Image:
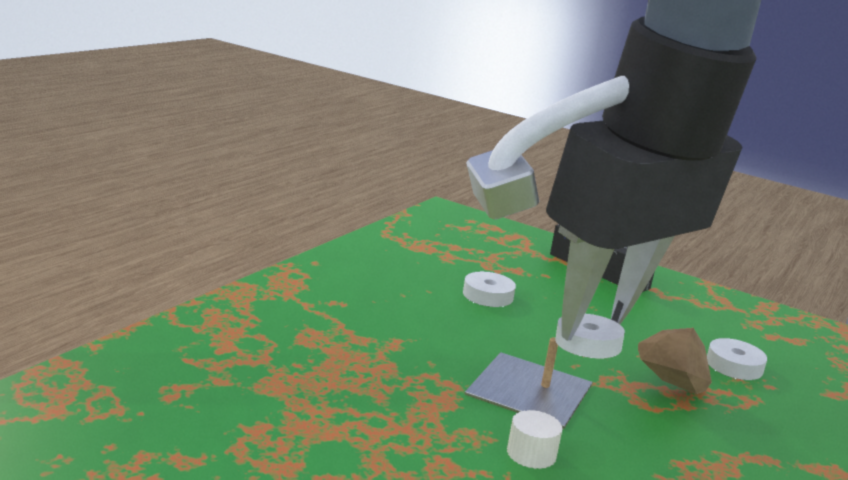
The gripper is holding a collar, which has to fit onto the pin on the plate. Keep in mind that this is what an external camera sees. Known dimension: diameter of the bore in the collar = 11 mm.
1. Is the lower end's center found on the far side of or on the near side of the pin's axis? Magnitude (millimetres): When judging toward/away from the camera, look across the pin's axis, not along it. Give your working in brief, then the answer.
Lower end at (588, 344), pin at (554, 339)
Gap along the axis ≈ 12.5 mm
Pushed straight on, it lands at (584, 360)
Its miss has a component of 14.7 px to the near side
Scale that way ≈ 0.65 px/mm
Offset = 14.7 / 0.65 = 22.6 mm
So: 22.6 mm to the near side
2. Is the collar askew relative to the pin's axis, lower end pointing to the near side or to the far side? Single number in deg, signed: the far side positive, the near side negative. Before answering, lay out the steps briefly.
Lower end at (588, 344)
10 mm back along its center line: (590, 330)
If it were straight, that would be at (591, 330)
The difference has a component of 0.3 px to the far side
At about 0.64 px/mm, that's 0.3 / 0.64 = 0.5 mm
Its top leans asin(0.5 / 10) = 3° that way, so its lower end points to the near side
So: -3
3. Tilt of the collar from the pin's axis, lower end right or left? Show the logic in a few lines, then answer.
Lower end at (588, 344)
10 mm back along its center line: (590, 330)
If it were straight, that would be at (591, 330)
The difference has a component of 0.7 px left
At about 1.55 px/mm, that's 0.7 / 1.55 = 0.5 mm
Its top leans asin(0.5 / 10) = 3° that way, so its lower end points right
So: Right
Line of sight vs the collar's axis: 67 deg
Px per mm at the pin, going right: 1.5
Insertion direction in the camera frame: [-0.12, 0.92, 0.36]
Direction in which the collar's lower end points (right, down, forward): [-0.09, 0.95, 0.31]
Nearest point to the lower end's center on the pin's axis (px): (557, 323)
